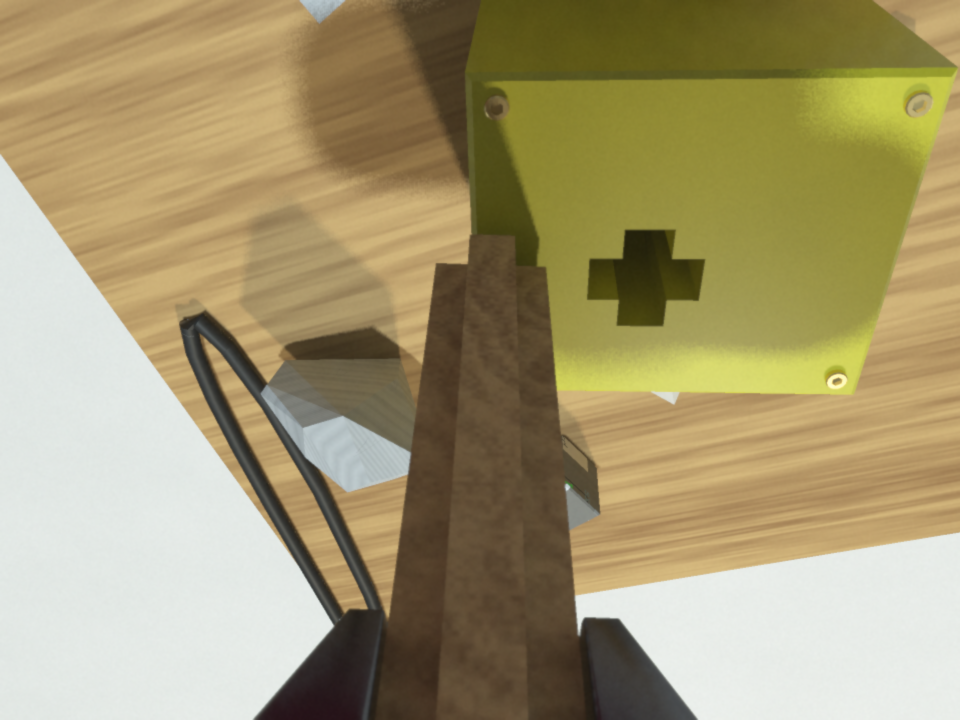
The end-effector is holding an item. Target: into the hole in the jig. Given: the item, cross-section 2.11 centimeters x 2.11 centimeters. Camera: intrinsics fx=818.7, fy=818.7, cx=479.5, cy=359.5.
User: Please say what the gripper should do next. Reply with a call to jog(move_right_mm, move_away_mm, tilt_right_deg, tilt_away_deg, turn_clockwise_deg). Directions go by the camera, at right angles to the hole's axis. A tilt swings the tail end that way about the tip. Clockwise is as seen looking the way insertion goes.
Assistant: jog(30.1, 3.8, -2, 1, -3)
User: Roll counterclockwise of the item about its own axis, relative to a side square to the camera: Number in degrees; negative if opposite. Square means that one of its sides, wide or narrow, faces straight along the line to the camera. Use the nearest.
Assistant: -1
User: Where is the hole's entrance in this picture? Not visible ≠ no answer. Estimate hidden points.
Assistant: [644, 279]
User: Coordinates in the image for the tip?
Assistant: [490, 282]
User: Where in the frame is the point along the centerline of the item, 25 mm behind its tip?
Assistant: [488, 357]
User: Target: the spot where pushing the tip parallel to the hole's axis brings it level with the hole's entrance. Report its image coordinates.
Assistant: [491, 273]
